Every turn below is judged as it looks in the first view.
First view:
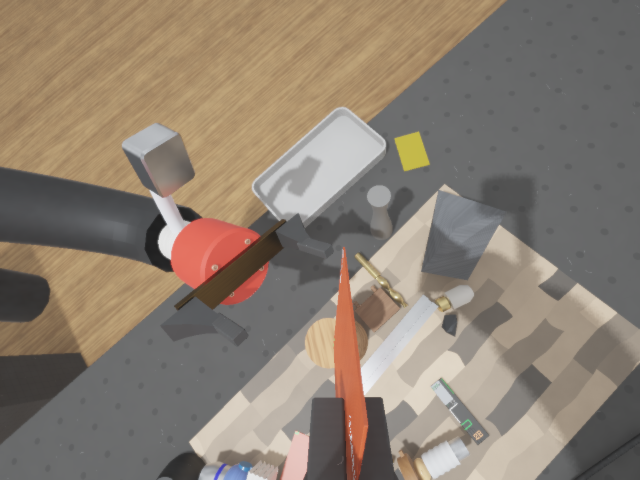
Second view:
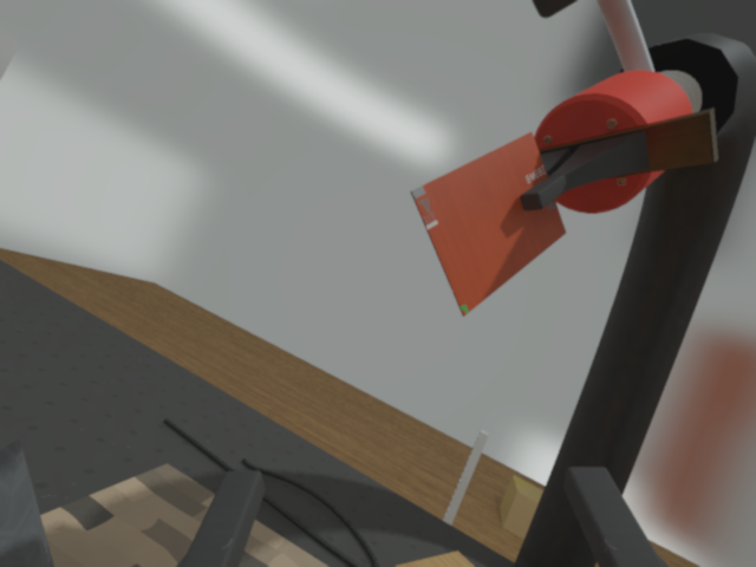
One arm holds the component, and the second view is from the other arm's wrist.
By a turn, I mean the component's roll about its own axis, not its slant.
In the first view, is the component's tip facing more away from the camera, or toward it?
away
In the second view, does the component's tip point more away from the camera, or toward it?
toward
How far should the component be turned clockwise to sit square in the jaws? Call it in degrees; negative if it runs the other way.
-7
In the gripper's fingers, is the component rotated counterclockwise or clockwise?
clockwise
